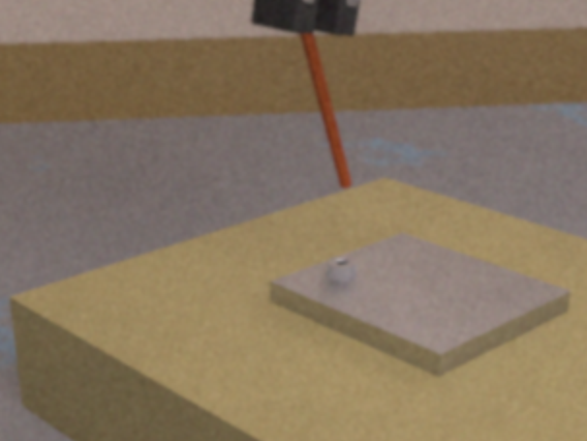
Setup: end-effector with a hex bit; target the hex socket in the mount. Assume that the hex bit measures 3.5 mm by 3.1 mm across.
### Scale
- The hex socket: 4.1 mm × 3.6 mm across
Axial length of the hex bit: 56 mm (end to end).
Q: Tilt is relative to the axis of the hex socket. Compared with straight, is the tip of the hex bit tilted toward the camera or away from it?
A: The tip is tilted 15° away from the camera.
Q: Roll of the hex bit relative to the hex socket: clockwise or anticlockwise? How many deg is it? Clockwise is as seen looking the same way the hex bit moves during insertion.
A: Can't tell exactly from this view: probably between 13° clockwise and 58° anticlockwise. I'd look again from closer, or from another side.
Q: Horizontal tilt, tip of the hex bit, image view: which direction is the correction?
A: Left
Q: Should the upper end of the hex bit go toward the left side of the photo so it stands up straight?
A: No
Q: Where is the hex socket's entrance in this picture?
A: [342, 261]
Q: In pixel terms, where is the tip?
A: [346, 185]
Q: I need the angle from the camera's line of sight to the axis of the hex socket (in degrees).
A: 68
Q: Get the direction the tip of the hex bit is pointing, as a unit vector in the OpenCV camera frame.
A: [0.28, 0.71, 0.65]
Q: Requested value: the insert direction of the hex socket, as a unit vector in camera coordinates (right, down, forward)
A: [0.00, 0.87, 0.49]
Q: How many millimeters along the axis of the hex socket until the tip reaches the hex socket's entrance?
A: 23 mm
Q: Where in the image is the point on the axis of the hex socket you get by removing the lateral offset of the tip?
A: [345, 185]
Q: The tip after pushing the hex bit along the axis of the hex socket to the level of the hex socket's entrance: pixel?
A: [342, 261]
